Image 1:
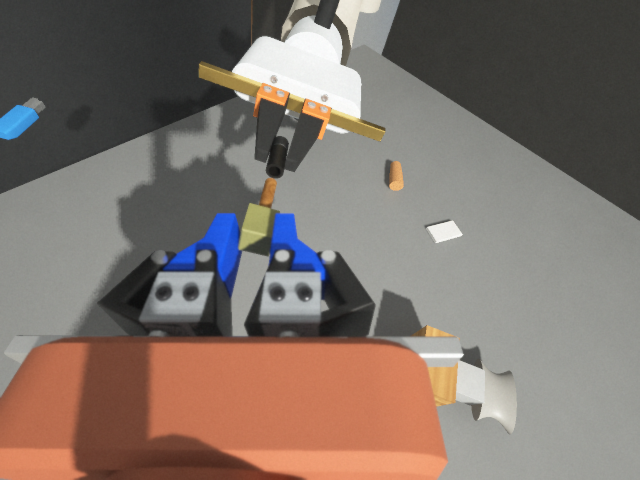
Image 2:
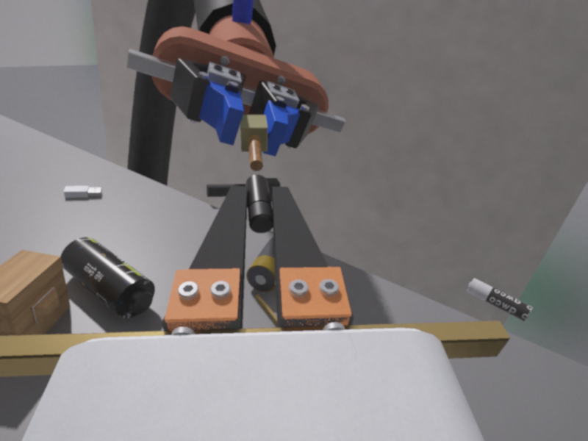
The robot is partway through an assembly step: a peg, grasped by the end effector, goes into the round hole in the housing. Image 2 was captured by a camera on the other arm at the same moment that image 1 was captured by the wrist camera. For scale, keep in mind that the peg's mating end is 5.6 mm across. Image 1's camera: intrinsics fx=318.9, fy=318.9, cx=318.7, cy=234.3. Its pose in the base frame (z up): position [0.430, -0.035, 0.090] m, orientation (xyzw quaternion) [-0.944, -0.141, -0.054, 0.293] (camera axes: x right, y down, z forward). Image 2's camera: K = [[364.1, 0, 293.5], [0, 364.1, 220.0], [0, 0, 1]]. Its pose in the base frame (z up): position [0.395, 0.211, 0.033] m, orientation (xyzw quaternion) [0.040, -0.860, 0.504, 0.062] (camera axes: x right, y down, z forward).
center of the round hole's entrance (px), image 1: [274, 171]
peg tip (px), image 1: [271, 182]
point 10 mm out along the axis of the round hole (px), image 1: [272, 184]
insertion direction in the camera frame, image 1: [0.03, -0.74, 0.67]
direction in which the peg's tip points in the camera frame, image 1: [0.05, -0.73, 0.68]
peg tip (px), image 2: [256, 165]
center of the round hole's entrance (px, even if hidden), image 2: [256, 184]
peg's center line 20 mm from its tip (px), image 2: [254, 143]
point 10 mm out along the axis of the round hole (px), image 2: [255, 171]
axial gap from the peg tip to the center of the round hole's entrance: 11.5 mm
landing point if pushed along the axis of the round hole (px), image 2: [258, 180]
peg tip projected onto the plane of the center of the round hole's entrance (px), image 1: [274, 168]
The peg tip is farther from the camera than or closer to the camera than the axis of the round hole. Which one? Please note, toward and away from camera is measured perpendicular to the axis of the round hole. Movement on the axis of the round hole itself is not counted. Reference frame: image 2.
closer
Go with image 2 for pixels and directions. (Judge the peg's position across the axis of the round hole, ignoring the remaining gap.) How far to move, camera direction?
1.8 mm away from the camera.
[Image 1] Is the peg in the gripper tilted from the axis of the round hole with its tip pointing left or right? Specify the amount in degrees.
1 degree right
